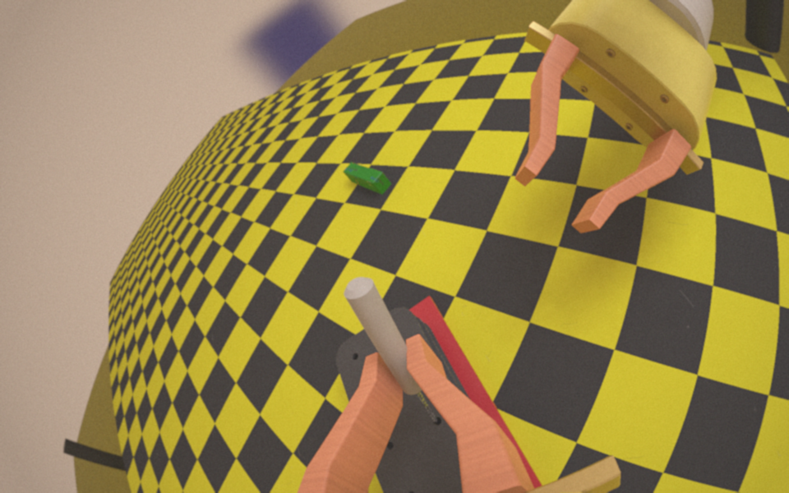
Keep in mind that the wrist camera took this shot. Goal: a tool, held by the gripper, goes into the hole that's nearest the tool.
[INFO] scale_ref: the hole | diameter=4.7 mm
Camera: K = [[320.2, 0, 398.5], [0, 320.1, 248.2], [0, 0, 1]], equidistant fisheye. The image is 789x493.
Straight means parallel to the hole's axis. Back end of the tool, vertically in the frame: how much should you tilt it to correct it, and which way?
23°, down

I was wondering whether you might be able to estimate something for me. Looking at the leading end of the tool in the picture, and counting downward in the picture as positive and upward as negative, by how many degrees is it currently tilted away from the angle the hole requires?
+23°
